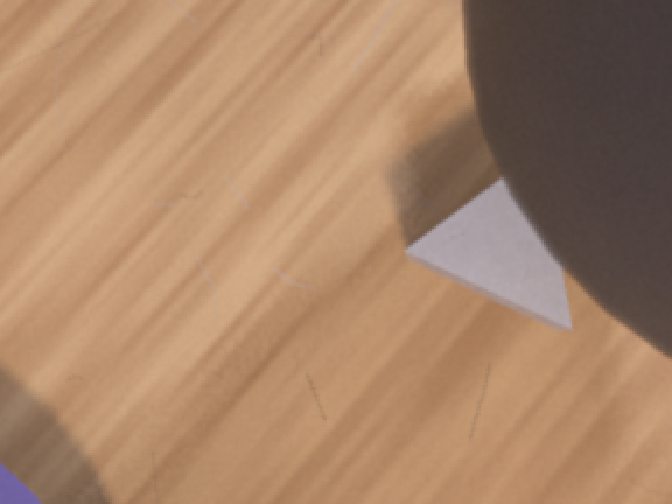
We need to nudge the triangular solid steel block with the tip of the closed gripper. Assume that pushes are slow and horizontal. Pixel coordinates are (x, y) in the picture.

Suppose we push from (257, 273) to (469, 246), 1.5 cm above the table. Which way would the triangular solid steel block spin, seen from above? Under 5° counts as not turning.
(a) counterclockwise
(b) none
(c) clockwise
b
